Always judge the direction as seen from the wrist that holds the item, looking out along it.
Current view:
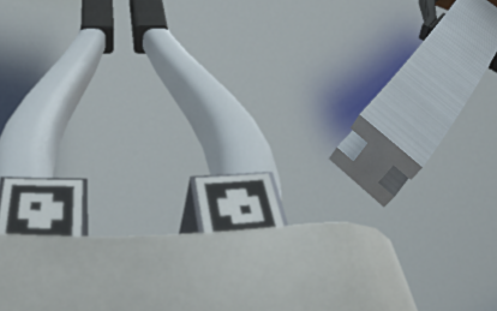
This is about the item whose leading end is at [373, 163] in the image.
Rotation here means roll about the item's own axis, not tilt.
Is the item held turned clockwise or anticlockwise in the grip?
Anticlockwise
